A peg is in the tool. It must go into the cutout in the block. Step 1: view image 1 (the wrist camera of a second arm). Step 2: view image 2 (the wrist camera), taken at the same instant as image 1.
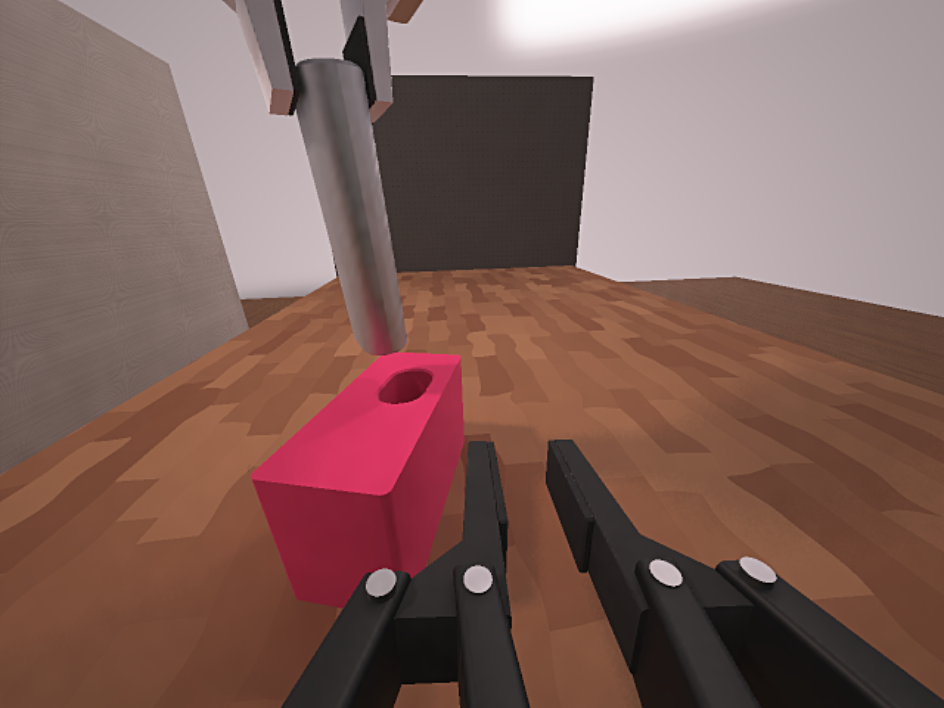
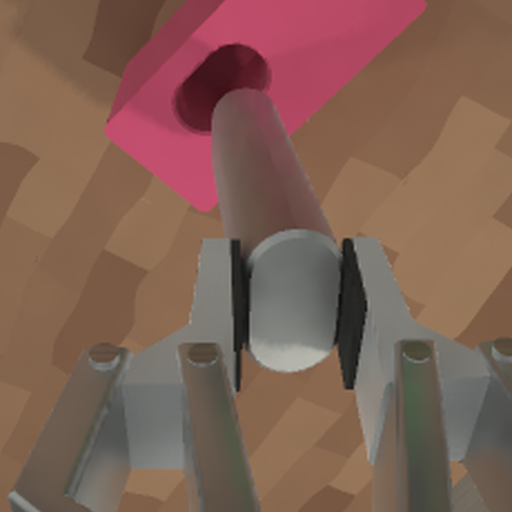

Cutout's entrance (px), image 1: (406, 384)
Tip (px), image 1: (380, 340)
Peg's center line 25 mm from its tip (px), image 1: (369, 286)
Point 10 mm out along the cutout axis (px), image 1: (404, 364)
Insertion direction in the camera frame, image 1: [0.03, 0.92, 0.39]
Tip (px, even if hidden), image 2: (244, 139)
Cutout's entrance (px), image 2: (221, 90)
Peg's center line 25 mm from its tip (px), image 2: (254, 171)
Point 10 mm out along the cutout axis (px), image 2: (220, 102)
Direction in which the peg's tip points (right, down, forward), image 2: [-0.06, -0.40, 0.91]
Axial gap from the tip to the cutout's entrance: 21.2 mm
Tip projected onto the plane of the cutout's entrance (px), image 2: (243, 110)
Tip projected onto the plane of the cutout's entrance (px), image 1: (386, 382)

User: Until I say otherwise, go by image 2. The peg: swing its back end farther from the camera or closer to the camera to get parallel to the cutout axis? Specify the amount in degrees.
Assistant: 6° farther

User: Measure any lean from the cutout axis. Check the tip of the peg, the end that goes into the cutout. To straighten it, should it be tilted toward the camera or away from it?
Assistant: Toward the camera

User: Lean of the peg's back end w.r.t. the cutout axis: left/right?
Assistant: Right

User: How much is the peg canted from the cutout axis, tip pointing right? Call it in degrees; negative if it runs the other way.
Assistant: -5

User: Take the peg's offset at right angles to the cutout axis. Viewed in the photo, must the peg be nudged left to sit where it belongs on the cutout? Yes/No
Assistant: Yes

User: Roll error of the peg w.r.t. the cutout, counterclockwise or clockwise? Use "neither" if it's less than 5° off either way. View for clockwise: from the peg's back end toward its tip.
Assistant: Counterclockwise

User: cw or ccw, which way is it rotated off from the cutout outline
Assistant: ccw

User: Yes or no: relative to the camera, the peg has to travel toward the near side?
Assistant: Yes

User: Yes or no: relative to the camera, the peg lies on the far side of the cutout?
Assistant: Yes
